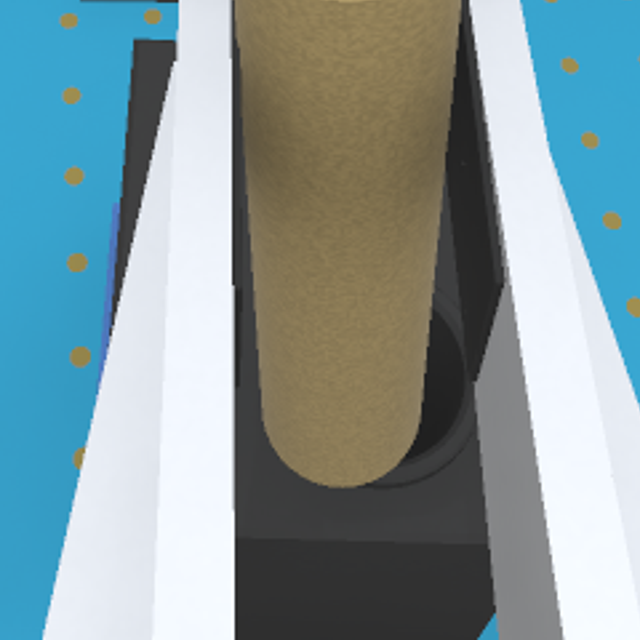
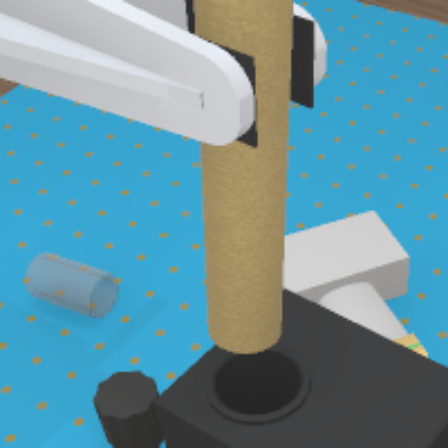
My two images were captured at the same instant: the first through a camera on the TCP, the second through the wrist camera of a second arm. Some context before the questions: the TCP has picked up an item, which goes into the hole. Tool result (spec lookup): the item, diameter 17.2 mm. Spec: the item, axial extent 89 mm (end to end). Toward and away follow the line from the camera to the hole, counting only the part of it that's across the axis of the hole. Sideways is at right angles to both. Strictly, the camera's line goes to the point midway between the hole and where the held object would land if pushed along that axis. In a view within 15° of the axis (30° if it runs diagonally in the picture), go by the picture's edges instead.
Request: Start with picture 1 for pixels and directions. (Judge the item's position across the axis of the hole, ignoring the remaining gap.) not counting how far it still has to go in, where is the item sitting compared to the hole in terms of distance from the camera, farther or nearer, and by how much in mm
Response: nearer, 9 mm

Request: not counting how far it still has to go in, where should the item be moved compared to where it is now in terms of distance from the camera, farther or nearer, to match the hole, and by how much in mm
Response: farther, 9 mm

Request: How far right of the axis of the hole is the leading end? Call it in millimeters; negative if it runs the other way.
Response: -2

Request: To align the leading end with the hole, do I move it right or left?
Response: Right

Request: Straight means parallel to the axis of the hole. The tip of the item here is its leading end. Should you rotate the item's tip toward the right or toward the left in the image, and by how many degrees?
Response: Toward the left, 7°

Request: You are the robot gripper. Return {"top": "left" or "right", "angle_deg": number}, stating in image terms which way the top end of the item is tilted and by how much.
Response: {"top": "left", "angle_deg": 7}
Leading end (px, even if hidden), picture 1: [341, 406]
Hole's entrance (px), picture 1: [378, 367]
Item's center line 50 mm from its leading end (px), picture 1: [344, 173]
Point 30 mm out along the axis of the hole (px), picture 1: [420, 250]
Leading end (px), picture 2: [244, 331]
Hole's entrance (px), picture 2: [257, 379]
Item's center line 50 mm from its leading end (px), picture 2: [244, 140]
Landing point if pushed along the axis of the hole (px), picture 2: [247, 352]
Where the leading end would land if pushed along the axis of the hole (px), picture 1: [332, 431]
